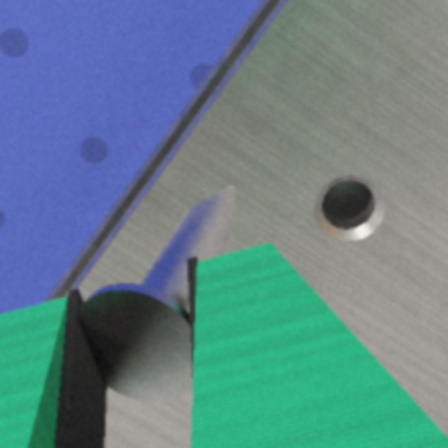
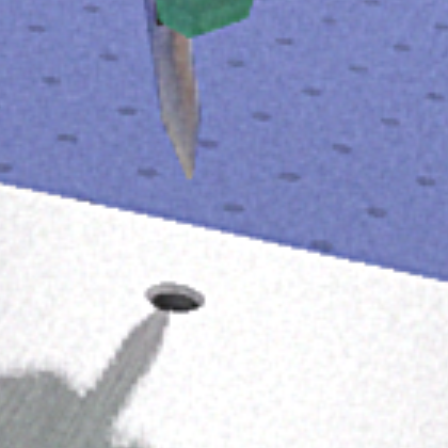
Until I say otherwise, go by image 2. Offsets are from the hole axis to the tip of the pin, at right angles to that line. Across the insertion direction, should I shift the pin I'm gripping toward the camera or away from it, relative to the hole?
I should shift it toward the camera.

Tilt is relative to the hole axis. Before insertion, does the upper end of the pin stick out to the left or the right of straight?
left

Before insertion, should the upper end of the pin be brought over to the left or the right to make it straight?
right

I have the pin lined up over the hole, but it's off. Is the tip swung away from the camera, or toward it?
Toward the camera.

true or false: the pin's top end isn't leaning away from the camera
false
